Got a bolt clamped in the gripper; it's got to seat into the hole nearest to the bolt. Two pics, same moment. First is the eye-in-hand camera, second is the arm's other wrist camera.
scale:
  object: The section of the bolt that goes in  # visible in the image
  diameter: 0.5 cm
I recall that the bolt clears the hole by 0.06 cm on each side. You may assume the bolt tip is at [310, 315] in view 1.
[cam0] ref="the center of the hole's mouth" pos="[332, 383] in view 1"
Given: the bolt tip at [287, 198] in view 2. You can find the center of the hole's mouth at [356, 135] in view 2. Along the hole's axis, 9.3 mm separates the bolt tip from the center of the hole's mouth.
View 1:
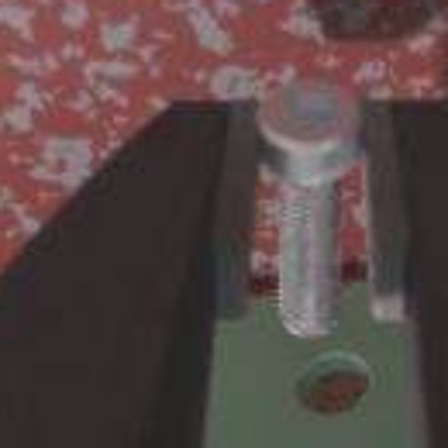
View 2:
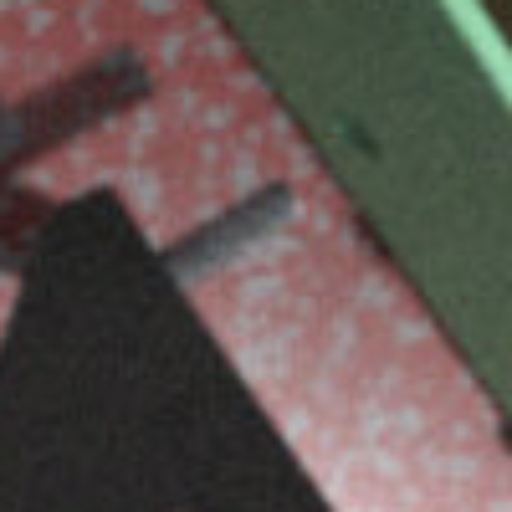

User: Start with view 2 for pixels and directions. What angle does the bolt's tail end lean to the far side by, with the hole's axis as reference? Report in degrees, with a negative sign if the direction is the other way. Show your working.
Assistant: If it were straight, the bolt would be seen about 75° from end-on
It's seen about 69° from end-on
Its tail end leans 75 - 69 = 6° to the near side, so its leading end points to the far side
=> -6
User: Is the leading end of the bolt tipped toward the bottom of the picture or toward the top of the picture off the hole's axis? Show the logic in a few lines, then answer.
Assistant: Leading end at [287, 198]
10 mm back along its center line: [203, 251]
If it were straight, that would be at [212, 268]
The difference has a component of 18.6 px toward the top of the picture
At about 10.74 px/mm, that's 18.6 / 10.74 = 1.7 mm
Its tail end leans asin(1.7 / 10) = 10° that way, so its leading end points toward the bottom of the picture
=> down
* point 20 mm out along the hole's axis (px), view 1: [281, 226]
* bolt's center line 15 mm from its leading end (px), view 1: [310, 187]
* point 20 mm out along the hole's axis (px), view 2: [207, 273]
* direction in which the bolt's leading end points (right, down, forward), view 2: [0.85, -0.48, 0.22]
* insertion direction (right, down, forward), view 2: [0.75, -0.65, 0.15]
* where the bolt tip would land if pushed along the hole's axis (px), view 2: [356, 135]
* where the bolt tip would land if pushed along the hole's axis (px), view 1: [332, 383]
